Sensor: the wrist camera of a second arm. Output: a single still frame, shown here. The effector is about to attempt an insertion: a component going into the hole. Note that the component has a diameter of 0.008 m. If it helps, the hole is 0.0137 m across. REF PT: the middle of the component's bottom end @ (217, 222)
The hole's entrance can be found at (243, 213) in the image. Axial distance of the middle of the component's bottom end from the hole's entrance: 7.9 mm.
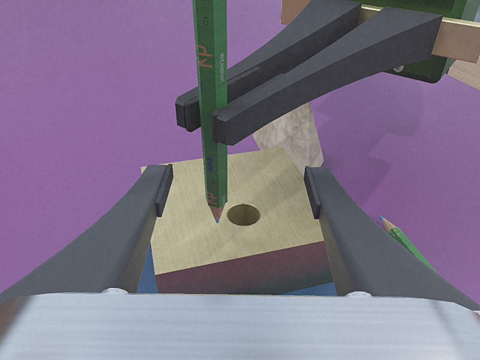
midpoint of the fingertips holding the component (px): (200, 123)
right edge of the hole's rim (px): (260, 213)
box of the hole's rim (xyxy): [227, 203, 259, 225]
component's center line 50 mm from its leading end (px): (213, 117)
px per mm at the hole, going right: 2.4
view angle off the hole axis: 48°
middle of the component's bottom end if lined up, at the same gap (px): (244, 199)
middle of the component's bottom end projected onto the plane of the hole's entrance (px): (217, 237)
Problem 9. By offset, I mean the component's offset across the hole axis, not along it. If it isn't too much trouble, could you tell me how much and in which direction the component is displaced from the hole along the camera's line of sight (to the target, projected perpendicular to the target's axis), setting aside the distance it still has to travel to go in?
13.6 mm toward the camera
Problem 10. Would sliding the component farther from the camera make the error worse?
No
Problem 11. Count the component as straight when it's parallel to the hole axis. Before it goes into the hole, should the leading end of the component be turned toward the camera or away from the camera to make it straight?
toward
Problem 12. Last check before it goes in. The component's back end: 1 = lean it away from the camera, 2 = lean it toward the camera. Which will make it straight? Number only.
1
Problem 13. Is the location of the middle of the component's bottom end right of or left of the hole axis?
left
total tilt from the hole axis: 11°
